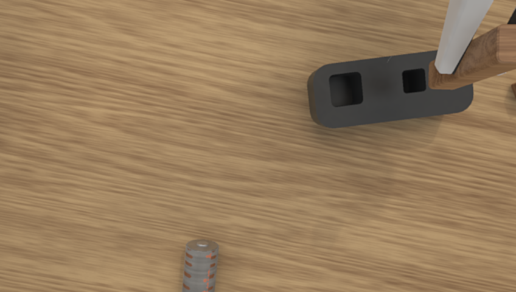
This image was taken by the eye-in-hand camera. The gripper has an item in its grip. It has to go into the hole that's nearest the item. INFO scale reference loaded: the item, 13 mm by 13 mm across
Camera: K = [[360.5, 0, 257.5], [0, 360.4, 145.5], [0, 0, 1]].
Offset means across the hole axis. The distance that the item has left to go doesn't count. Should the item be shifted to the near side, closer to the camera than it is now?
No

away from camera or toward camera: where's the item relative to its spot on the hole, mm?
toward camera, 3.2 mm

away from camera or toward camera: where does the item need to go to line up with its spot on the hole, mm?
away from camera, 3.2 mm

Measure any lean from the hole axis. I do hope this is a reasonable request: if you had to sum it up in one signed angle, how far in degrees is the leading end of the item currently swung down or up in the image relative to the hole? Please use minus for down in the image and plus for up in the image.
-6.7°

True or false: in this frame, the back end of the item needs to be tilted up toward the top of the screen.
False

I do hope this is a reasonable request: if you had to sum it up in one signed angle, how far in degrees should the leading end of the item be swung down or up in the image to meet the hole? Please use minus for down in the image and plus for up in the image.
+6.7°

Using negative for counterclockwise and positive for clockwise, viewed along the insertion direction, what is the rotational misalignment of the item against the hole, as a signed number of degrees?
+9.3°

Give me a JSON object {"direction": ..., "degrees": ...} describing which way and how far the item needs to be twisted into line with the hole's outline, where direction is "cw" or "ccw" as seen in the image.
{"direction": "ccw", "degrees": 9.3}
